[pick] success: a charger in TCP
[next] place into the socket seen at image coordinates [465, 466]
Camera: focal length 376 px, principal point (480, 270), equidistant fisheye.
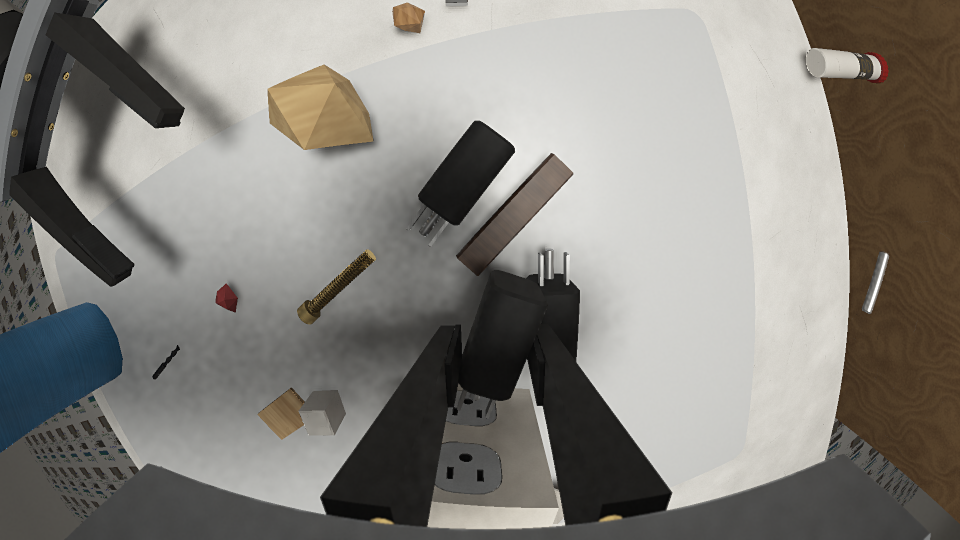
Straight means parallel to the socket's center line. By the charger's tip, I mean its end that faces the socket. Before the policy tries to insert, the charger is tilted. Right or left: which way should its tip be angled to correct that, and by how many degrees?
Right, 11 degrees

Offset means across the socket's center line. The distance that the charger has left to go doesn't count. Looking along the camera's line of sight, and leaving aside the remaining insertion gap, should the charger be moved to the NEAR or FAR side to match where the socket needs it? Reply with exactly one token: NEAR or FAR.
NEAR

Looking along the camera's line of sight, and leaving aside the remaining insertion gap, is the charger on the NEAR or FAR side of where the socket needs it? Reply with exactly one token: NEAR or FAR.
FAR

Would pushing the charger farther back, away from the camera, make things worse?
Yes

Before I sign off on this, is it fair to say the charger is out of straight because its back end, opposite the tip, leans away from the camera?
Yes

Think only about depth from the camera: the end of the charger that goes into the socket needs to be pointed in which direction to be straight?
Away from the camera
